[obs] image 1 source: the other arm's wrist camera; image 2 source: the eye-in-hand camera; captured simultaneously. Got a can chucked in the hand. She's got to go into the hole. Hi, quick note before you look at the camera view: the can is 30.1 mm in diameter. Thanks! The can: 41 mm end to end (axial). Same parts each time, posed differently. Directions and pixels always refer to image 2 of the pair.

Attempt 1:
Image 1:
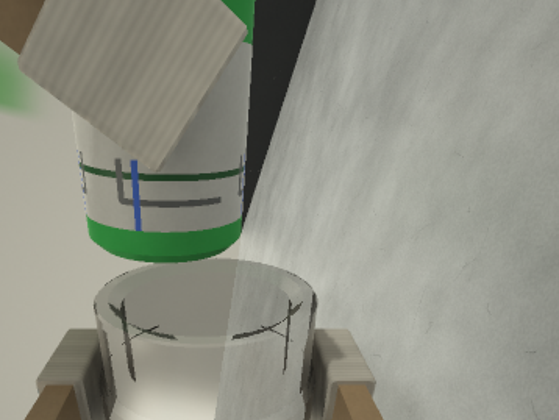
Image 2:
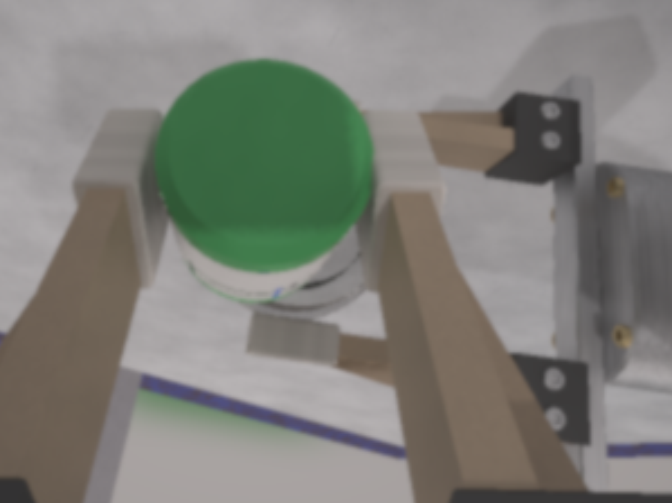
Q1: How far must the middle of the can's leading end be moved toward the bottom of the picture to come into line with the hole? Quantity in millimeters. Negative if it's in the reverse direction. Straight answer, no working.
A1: -6.9
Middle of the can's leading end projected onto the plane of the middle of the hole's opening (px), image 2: [253, 234]
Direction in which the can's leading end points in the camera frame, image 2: [-0.06, 0.34, 0.94]

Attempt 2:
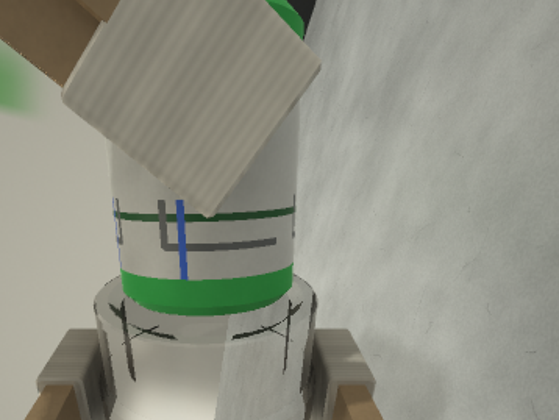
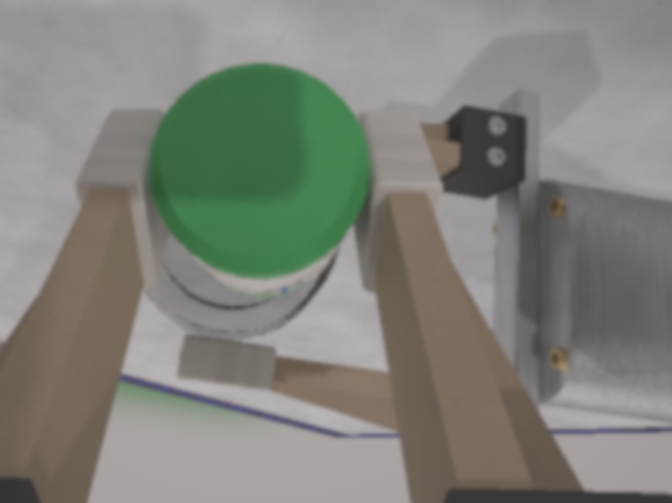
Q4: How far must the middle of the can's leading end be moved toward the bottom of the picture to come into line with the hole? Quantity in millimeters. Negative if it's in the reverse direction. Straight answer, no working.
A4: -0.2
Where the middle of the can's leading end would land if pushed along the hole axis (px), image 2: [264, 221]
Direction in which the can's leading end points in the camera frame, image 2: [0.02, 0.28, 0.96]

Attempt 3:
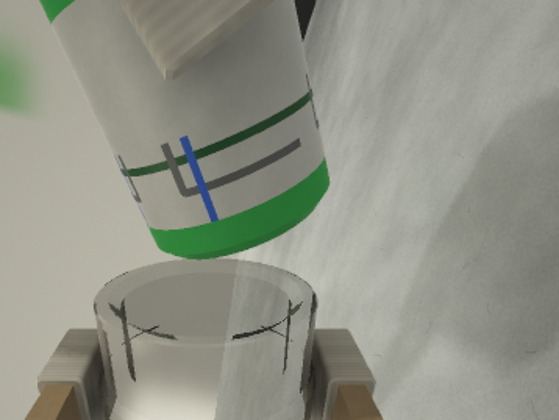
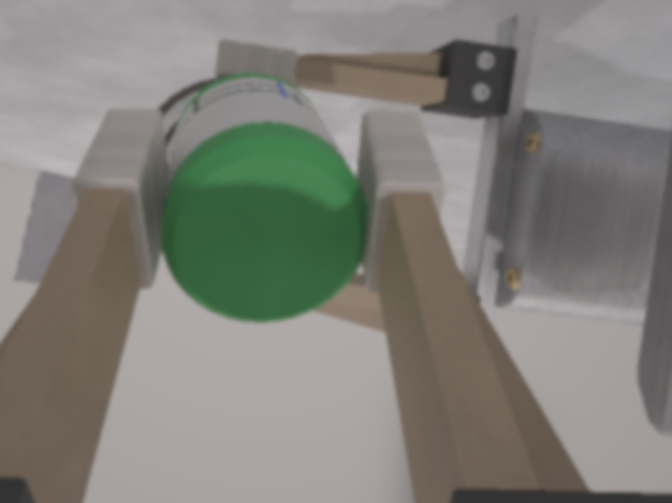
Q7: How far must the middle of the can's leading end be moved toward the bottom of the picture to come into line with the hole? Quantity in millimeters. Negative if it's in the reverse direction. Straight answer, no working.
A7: +6.0
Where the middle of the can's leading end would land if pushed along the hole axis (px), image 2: [248, 144]
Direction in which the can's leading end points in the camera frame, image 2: [-0.09, -0.37, 0.92]

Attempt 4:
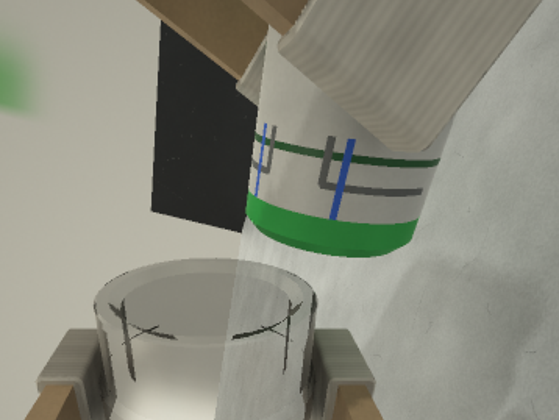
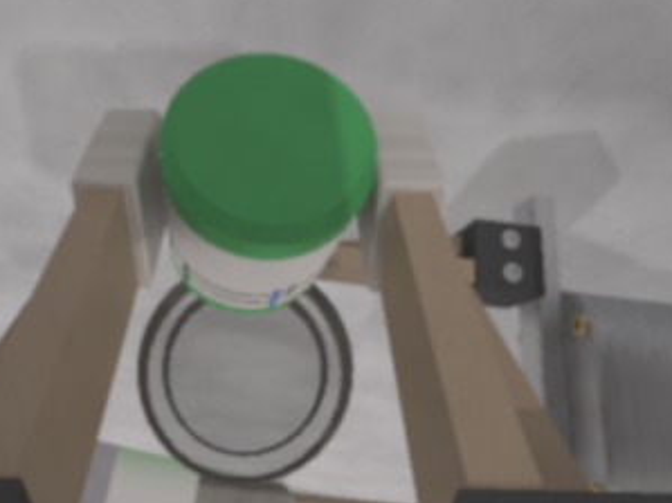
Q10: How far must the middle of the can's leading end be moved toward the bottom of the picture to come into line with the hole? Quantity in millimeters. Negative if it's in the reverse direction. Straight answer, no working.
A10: +22.4
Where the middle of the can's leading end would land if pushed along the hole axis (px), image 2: [246, 252]
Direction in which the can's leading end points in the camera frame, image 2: [-0.11, 0.45, 0.88]

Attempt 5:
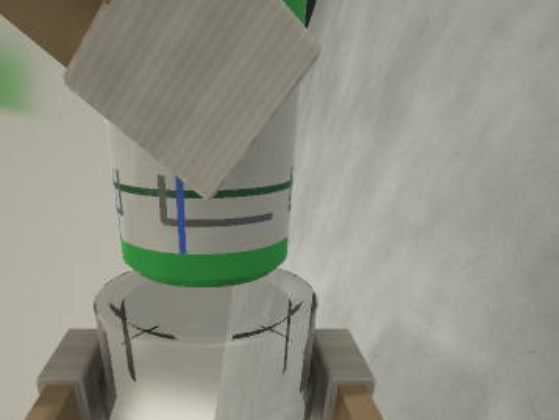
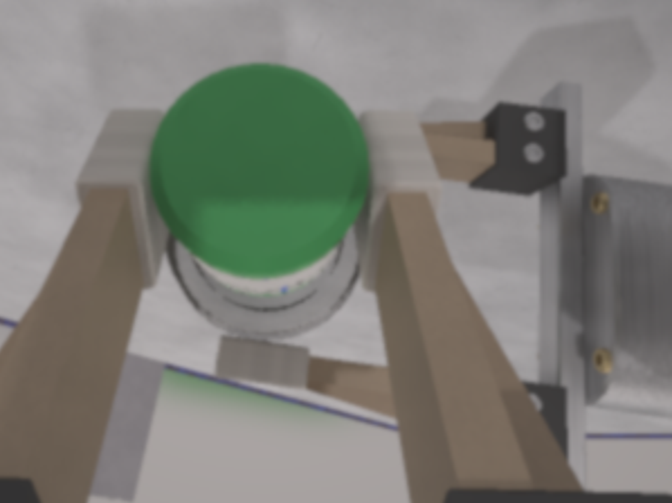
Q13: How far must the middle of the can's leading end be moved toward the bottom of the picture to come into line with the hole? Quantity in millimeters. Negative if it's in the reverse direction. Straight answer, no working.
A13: 0.0
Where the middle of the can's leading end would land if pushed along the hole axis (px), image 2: [265, 225]
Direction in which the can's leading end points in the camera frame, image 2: [0.02, 0.28, 0.96]
